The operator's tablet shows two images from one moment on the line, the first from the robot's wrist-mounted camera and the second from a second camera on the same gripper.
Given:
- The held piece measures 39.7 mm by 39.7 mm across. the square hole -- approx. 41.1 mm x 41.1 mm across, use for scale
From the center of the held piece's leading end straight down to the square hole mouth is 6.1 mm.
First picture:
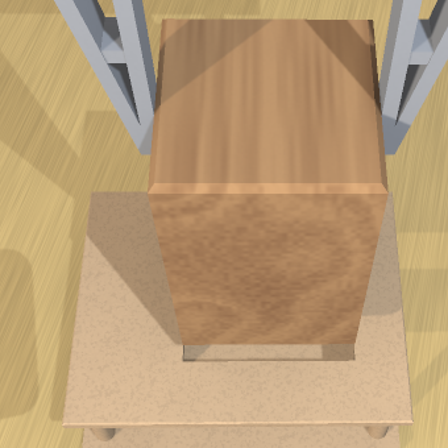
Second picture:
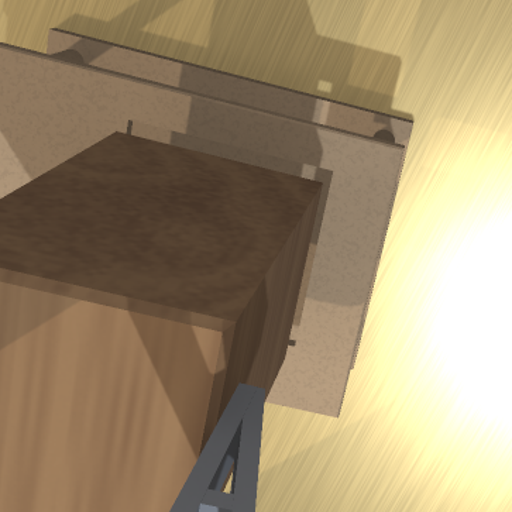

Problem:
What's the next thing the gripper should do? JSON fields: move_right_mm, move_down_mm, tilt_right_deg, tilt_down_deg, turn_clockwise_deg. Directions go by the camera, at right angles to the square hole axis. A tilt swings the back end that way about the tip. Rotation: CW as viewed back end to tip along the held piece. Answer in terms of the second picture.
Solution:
{"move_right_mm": -0.1, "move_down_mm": 0.3, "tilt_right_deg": 0, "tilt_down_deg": 0, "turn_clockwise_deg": 0}
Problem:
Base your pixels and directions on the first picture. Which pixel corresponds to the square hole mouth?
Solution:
[268, 285]
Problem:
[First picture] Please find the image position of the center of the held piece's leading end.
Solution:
[268, 272]
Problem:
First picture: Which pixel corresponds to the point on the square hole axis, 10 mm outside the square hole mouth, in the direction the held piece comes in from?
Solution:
[268, 265]
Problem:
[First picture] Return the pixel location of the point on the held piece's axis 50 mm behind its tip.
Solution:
[268, 141]
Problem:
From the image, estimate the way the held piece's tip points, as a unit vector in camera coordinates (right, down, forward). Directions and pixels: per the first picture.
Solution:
[-0.02, 0.47, 0.88]
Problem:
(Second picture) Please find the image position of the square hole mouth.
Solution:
[215, 238]
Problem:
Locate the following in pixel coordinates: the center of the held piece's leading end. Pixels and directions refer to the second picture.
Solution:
[206, 247]
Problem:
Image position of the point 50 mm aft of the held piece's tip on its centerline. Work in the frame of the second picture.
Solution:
[98, 375]
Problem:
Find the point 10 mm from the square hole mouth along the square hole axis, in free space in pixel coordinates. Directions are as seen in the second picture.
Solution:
[199, 256]
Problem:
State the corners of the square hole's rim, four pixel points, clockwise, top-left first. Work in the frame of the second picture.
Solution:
[128, 119], [333, 171], [294, 346], [102, 302]
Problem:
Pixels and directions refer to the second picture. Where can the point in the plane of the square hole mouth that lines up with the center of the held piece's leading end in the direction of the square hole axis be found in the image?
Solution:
[215, 237]
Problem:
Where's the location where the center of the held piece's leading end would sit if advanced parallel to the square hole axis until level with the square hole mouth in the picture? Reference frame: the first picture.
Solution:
[268, 284]
